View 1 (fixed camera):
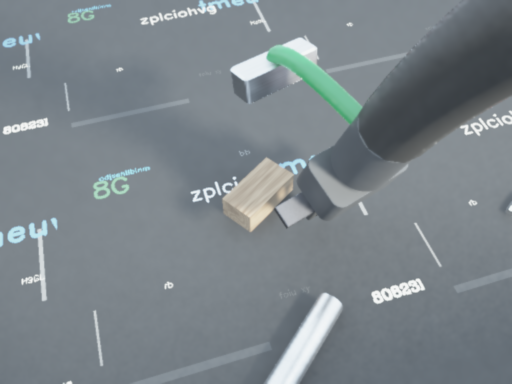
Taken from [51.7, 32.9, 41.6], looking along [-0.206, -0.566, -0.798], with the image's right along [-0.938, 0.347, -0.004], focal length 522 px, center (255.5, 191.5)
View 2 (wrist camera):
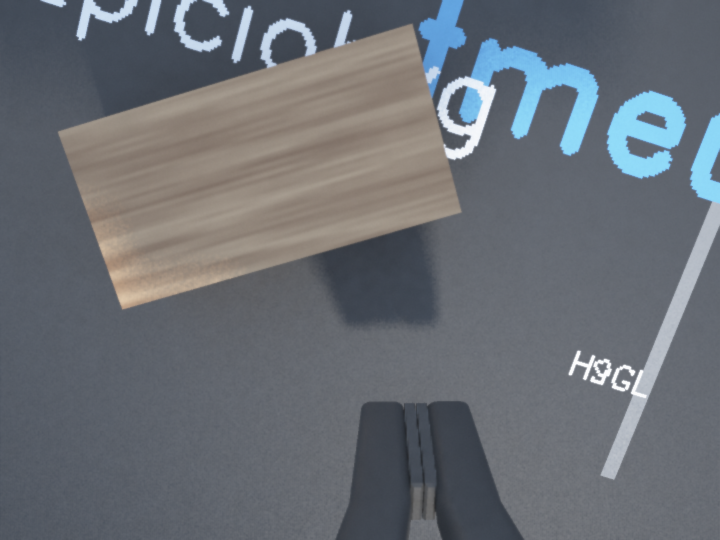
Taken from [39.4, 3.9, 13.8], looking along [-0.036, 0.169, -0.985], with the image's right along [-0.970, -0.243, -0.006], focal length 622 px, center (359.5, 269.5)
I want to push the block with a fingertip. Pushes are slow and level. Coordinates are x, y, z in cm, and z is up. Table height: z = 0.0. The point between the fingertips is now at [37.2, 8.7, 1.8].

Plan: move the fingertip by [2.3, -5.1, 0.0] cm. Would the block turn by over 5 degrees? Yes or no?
Yes

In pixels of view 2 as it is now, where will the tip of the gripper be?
[365, 141]

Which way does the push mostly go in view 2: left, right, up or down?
up

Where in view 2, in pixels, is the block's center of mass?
[271, 171]
